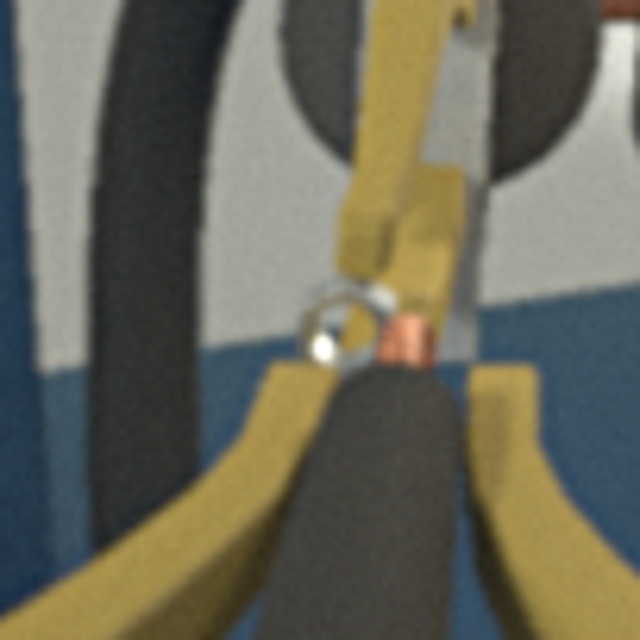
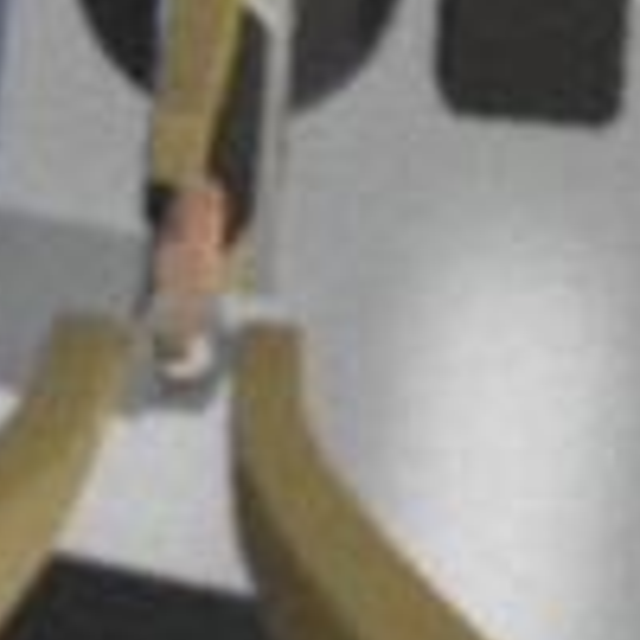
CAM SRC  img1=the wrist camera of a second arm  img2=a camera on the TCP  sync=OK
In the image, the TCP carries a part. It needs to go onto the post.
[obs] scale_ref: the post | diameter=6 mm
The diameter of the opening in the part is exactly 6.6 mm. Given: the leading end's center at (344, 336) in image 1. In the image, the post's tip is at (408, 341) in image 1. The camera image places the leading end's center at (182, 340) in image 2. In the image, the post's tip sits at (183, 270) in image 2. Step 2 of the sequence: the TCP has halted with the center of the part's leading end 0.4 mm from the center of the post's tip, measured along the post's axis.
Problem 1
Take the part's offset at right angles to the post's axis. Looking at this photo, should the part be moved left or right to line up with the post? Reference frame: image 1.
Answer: It should be moved right.
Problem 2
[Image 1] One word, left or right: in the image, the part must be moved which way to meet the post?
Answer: right
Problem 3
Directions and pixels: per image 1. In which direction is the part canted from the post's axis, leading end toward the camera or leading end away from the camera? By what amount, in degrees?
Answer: Can't tell exactly from this view: somewhere between 22.0° toward and 7.0° away. I'd look again from closer, or from another side.
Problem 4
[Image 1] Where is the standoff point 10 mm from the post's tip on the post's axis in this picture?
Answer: (415, 307)
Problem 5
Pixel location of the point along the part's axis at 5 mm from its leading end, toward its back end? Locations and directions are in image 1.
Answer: (350, 321)
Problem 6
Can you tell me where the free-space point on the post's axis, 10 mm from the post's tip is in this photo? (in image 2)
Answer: (175, 310)
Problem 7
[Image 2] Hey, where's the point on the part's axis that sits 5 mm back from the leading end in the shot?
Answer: (176, 361)
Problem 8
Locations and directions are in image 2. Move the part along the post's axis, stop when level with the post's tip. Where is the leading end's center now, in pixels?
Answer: (183, 338)
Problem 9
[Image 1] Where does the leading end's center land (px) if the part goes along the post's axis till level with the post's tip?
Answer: (344, 337)
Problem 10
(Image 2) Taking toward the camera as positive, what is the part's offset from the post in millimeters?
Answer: -6 mm
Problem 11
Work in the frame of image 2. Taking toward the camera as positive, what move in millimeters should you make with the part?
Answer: 6 mm
